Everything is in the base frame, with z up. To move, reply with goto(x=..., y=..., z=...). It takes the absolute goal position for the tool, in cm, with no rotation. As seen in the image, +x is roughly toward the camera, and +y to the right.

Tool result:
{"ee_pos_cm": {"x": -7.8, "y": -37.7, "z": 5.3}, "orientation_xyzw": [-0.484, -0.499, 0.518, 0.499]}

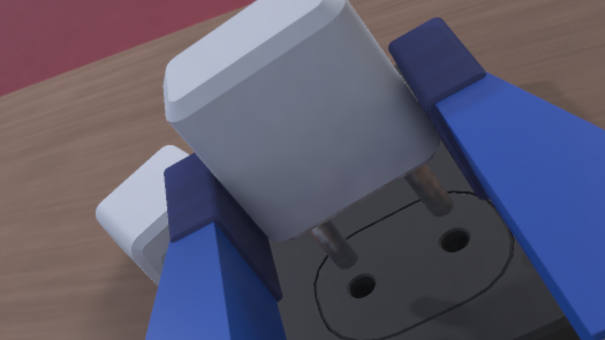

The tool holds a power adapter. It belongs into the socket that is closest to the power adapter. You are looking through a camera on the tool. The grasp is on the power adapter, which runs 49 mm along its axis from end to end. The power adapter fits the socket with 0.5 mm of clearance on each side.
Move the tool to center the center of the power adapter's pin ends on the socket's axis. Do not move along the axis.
goto(x=-8.2, y=-37.8, z=5.3)
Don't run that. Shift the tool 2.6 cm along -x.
goto(x=-10.4, y=-37.7, z=5.3)
